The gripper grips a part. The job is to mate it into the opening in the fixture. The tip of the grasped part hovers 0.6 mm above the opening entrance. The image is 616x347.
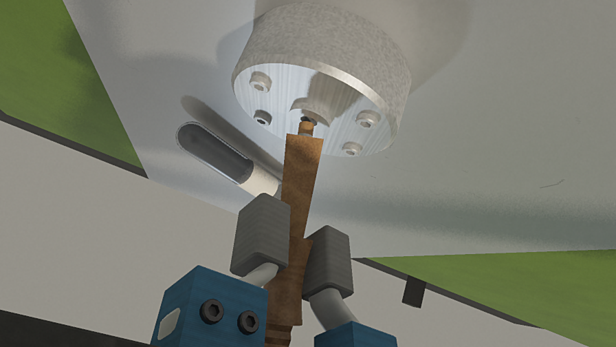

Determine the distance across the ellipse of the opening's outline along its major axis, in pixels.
17
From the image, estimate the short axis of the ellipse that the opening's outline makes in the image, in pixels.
8
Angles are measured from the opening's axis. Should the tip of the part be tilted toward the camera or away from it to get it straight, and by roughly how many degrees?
Away from the camera, 3°
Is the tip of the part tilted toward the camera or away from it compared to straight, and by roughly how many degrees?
Toward the camera, 3°
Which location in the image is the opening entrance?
(308, 121)
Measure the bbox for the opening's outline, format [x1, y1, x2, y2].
[300, 116, 317, 125]
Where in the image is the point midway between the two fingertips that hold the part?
(296, 224)
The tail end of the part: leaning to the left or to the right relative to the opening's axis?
right
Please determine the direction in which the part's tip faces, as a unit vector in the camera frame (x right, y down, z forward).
[0.13, -0.96, 0.26]
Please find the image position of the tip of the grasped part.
(306, 124)
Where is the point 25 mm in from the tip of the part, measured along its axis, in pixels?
(295, 201)
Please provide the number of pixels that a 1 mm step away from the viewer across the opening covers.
1.4
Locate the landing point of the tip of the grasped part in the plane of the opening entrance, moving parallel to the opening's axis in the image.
(307, 122)
